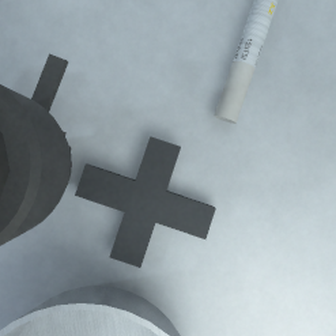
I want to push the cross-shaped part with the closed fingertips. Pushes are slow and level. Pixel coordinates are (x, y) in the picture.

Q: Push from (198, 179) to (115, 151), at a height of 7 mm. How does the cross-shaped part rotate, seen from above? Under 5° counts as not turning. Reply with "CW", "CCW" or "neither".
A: CCW
